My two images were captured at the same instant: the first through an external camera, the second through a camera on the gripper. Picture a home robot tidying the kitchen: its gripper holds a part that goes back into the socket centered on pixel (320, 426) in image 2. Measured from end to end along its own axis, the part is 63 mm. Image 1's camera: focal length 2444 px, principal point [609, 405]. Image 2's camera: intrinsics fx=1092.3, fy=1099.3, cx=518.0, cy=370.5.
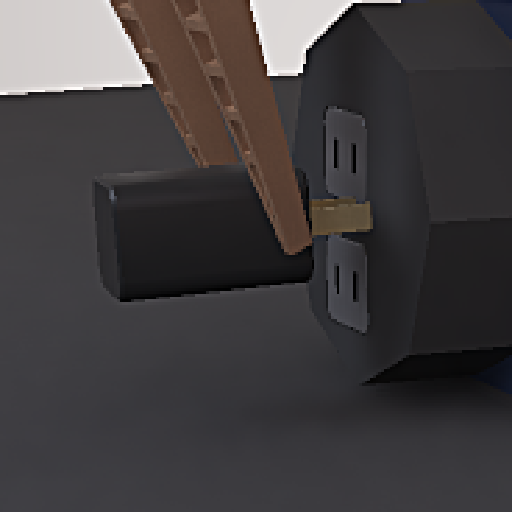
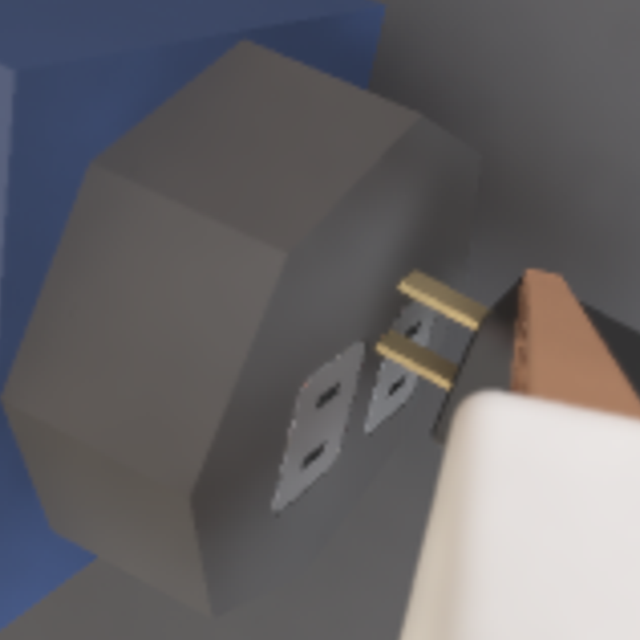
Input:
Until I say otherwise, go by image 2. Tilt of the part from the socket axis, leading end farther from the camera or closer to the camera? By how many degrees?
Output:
Closer, 5°
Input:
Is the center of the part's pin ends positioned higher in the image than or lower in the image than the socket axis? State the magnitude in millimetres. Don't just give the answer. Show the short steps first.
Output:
Leading end at [393, 309], socket at [320, 426]
Gap along the axis ≈ 3.1 mm
Pushed straight in, it lands at [378, 302]
Its miss has a component of 137.0 px up in the image
Scale that way ≈ 5.81 px/mm
Offset = 137.0 / 5.81 = 23.6 mm
So: Higher, 23.6 mm
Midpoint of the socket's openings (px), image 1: [344, 156]
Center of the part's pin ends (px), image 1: [364, 212]
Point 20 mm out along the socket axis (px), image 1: [269, 159]
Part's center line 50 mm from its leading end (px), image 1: [162, 233]
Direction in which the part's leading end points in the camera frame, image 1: [0.93, -0.13, 0.35]
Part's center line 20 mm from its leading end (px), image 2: [495, 363]
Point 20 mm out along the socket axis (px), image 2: [421, 476]
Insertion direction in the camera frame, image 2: [-0.89, -0.41, 0.20]
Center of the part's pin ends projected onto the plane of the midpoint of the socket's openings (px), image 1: [375, 212]
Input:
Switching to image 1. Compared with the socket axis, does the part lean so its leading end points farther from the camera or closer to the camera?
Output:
Closer
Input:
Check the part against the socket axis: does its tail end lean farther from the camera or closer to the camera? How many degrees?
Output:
Farther, 6°
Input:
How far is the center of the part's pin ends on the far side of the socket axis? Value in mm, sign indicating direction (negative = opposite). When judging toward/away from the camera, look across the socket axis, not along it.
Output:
-18.8
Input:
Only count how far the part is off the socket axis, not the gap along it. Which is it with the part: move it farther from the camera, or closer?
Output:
Move it farther from the camera, 18.8 mm.
